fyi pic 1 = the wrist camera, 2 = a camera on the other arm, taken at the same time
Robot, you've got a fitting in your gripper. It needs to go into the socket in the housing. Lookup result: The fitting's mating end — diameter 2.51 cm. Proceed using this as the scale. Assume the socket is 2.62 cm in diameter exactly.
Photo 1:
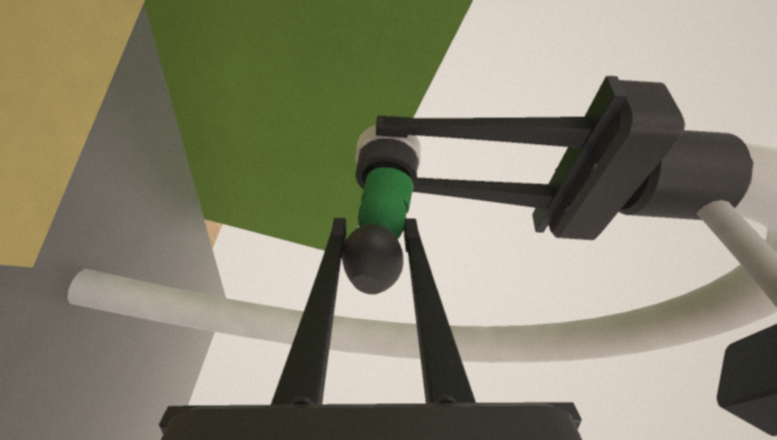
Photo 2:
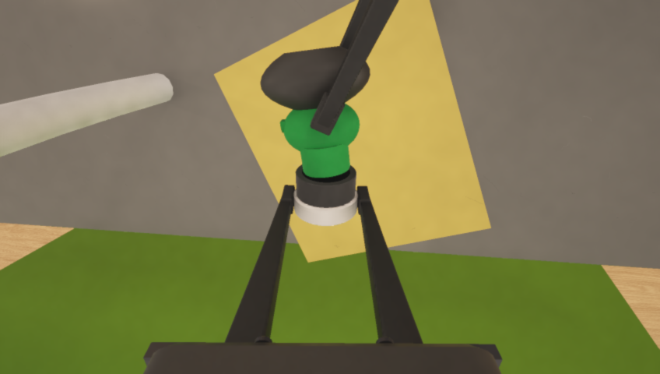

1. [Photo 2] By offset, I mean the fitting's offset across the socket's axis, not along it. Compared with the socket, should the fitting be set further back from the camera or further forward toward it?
Further back
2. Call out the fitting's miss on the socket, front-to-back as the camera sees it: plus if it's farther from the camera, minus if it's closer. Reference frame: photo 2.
-2.3 mm
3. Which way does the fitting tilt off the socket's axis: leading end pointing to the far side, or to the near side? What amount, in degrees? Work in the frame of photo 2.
6.5° to the near side
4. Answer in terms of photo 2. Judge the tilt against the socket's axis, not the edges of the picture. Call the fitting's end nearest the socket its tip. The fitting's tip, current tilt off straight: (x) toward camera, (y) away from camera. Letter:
x
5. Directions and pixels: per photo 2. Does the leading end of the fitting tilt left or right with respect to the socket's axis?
right
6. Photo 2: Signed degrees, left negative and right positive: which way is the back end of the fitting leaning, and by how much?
-7.7°
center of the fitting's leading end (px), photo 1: (390, 181)
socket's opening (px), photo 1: (386, 178)
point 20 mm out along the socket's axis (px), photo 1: (383, 208)
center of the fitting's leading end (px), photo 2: (326, 169)
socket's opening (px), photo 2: (326, 171)
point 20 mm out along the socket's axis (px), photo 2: (326, 136)
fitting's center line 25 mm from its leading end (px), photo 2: (320, 122)
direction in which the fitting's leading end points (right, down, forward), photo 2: [0.12, 0.91, 0.40]
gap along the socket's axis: 2.2 mm
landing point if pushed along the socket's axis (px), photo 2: (326, 173)
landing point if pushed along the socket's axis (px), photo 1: (390, 178)
